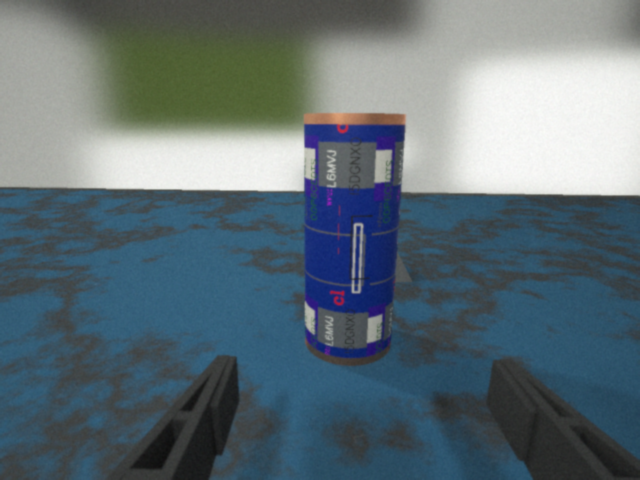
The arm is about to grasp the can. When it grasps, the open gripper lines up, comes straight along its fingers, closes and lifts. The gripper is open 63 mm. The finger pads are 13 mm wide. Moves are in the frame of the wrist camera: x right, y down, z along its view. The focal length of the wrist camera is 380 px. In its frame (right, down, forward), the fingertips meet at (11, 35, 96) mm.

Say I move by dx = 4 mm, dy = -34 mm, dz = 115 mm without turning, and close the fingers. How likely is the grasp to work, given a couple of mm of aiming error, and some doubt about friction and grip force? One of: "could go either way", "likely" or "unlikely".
could go either way

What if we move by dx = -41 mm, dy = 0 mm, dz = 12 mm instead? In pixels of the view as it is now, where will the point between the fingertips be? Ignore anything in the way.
(215, 364)

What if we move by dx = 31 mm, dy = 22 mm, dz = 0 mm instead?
(484, 465)

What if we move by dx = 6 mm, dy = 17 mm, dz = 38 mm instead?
(367, 388)

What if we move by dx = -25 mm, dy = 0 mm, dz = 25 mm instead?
(275, 350)
